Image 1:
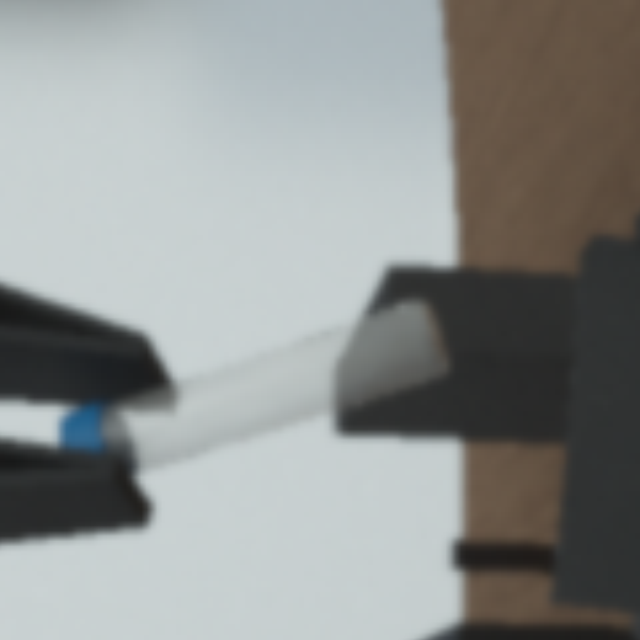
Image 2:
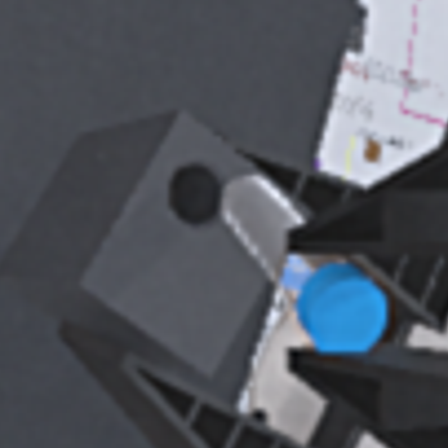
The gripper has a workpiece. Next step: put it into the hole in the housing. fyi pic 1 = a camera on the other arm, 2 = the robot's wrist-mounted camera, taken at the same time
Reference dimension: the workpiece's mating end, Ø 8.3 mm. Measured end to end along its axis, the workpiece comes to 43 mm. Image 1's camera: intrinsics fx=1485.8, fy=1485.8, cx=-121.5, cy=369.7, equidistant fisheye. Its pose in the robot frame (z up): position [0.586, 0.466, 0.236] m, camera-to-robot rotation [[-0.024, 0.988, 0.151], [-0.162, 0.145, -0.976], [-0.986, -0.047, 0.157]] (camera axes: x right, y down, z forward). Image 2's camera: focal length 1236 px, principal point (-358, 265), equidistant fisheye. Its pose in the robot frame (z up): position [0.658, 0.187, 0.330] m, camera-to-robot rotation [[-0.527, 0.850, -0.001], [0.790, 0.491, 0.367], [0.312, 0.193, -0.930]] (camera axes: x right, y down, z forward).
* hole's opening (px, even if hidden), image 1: (583, 336)
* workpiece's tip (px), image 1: (435, 335)
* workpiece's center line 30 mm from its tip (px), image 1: (181, 421)
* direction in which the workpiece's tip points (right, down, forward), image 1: [0.82, -0.31, -0.48]
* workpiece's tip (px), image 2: (246, 200)
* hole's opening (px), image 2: (197, 194)
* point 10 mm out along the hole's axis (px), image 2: (226, 191)
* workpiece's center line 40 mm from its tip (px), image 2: (339, 309)
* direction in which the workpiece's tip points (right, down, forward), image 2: [0.16, -0.37, 0.92]
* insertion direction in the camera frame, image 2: [-0.01, -0.02, 1.00]
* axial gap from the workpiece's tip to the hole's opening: 15.6 mm
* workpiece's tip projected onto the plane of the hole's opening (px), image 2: (200, 203)
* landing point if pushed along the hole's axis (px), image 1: (581, 347)

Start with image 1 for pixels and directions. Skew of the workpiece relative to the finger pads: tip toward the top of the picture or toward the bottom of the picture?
up

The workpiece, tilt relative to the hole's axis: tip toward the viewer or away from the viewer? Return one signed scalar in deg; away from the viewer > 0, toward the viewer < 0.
0

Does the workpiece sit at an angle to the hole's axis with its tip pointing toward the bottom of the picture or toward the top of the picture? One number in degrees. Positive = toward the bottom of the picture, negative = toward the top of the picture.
-23

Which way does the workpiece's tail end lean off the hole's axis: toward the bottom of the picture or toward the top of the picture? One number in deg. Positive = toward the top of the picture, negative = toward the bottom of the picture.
-23

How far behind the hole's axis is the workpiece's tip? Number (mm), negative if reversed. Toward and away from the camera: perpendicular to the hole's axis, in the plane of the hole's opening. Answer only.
-1.1
